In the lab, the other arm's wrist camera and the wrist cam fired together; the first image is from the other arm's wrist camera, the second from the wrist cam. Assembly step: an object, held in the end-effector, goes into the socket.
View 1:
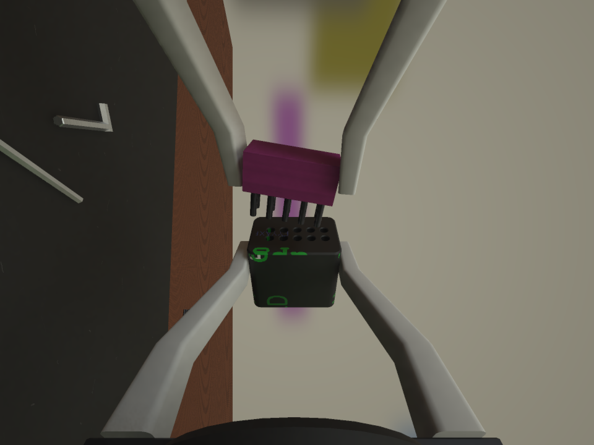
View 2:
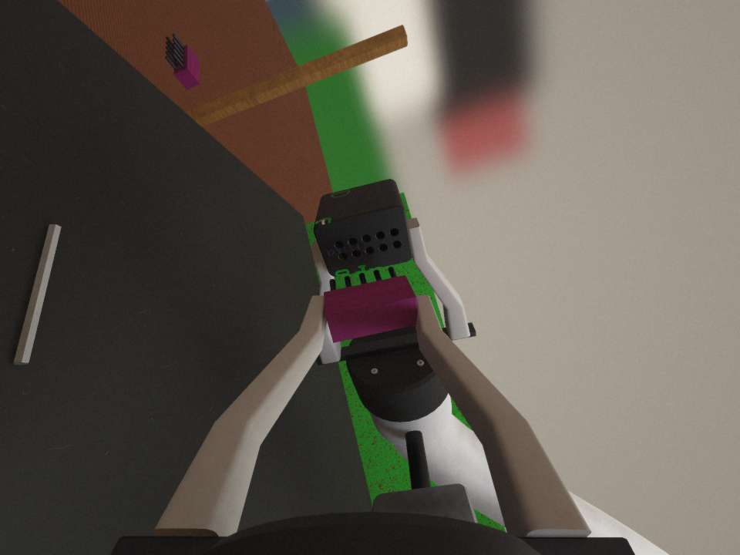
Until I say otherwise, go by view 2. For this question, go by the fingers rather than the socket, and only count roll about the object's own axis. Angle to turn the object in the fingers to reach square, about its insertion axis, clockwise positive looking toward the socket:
+8°

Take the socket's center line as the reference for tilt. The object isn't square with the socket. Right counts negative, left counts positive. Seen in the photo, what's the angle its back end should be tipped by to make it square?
8°

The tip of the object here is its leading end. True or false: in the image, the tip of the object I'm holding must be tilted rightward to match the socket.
True

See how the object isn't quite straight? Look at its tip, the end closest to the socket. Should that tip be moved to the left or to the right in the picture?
Right

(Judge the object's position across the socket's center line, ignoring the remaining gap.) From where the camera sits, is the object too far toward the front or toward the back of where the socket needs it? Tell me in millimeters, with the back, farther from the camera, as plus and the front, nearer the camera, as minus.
+12 mm

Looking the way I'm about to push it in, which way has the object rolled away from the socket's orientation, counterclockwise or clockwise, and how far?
Clockwise, 5°.

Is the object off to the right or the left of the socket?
It's off to the left.

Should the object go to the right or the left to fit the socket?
It should go to the right.

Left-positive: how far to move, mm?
-4 mm
